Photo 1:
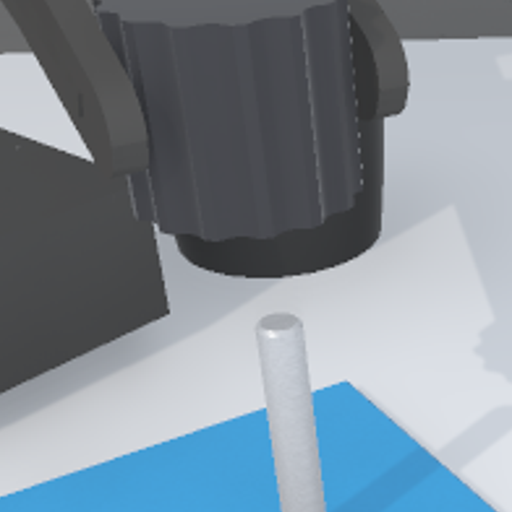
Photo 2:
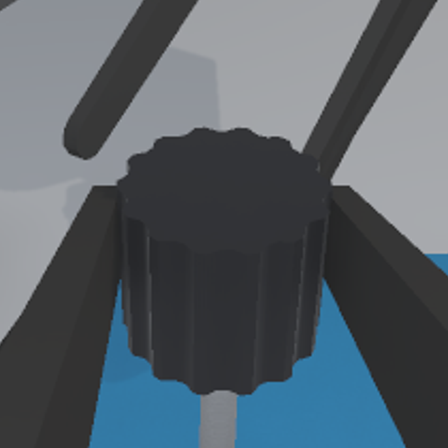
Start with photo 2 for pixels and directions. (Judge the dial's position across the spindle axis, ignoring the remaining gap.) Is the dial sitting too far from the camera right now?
No
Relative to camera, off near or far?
Near
